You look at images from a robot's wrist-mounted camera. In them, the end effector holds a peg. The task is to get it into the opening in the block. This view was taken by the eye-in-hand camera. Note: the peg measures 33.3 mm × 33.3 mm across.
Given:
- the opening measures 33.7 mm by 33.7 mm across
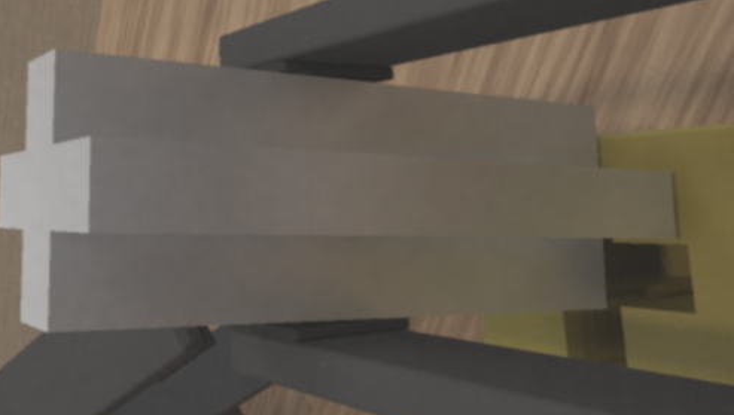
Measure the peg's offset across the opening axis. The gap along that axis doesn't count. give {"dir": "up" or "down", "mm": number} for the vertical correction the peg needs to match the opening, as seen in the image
{"dir": "down", "mm": 11}

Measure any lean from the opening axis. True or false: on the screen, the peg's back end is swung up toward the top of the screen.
True

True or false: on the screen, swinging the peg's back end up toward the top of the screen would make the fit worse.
True

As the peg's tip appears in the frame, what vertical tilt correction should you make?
Tip tilted up
